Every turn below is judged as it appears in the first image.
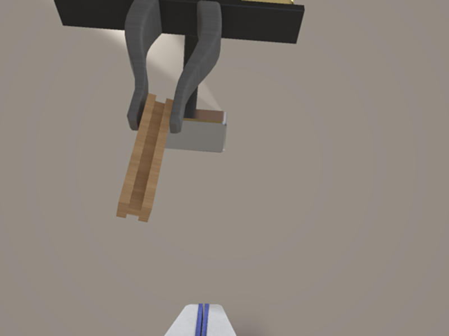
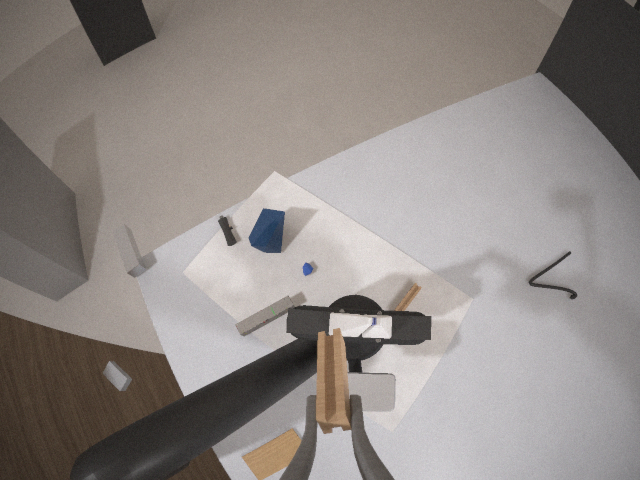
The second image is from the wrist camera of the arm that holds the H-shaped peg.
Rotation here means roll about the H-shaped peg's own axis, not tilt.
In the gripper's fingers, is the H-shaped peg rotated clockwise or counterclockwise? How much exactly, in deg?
Clockwise, 15°
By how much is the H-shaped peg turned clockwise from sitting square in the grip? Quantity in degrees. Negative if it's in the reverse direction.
15
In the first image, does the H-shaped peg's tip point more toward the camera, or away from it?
Toward
